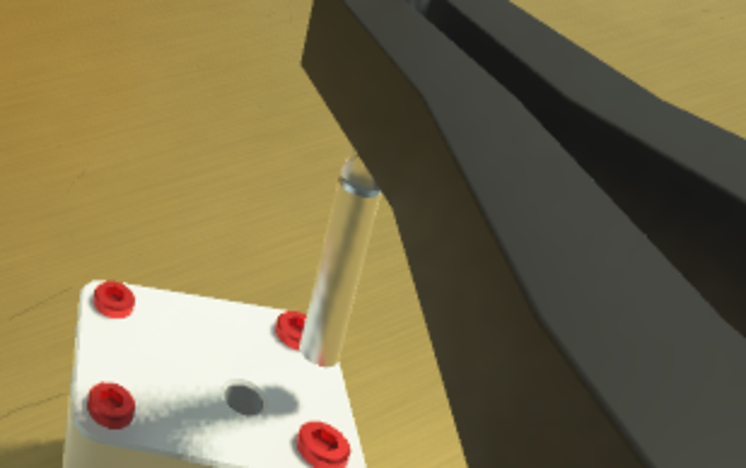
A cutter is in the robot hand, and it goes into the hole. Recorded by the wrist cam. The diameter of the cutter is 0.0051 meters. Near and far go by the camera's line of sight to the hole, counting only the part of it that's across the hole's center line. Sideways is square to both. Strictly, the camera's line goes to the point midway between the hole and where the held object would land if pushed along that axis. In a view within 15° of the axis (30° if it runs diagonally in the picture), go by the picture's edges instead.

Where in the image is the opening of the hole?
(244, 396)
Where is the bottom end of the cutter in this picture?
(318, 355)
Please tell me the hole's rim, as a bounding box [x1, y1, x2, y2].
[224, 381, 263, 412]
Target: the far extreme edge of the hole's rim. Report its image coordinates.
(247, 383)
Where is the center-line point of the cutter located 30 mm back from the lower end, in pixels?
(360, 182)
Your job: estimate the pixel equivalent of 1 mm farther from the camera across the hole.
5.2
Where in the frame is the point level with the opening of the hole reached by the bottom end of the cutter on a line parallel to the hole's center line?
(308, 395)
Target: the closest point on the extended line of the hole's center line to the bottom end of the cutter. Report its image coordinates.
(252, 356)
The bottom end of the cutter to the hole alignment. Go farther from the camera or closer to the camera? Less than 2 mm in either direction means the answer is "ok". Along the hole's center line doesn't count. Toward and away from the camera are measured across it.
Closer
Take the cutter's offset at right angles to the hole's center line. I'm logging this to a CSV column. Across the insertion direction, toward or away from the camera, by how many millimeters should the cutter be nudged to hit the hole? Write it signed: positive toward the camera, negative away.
4.9
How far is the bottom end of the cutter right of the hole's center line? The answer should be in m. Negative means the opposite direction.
+0.0081
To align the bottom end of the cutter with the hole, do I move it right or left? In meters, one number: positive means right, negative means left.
-0.0081
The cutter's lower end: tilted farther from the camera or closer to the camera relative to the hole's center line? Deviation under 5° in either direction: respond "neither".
neither
